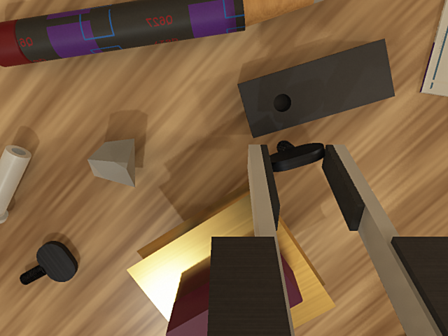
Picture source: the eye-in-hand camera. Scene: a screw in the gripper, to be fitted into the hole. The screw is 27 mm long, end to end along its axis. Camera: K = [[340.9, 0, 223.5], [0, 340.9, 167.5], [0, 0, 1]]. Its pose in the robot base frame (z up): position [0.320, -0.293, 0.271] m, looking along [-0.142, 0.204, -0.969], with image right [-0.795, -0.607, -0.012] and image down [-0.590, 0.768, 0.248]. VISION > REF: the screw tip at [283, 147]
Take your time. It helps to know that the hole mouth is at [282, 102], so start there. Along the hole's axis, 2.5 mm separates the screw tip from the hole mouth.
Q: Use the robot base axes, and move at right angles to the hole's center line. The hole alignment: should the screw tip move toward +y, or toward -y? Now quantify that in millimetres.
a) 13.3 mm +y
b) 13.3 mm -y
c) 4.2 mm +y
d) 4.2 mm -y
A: b
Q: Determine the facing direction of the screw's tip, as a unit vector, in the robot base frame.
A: [0.02, 0.03, -1.00]
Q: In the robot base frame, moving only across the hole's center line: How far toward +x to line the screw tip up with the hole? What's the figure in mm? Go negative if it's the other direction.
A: 11.3
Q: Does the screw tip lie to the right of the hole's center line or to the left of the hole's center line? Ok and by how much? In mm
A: 0.9 mm right
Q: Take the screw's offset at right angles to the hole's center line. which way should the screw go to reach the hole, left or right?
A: left
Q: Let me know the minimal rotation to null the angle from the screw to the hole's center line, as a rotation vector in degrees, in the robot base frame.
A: [-2, 1, 0]
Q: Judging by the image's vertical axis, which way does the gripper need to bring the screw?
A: Up
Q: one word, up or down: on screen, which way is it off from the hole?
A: down
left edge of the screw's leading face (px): [276, 147]
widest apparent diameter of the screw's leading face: 14 px
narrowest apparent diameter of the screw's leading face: 14 px
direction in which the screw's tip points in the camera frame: [-0.02, -0.23, 0.97]
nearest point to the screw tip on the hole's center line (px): [283, 103]
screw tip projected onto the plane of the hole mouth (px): [282, 146]
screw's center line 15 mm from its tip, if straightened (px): [290, 155]
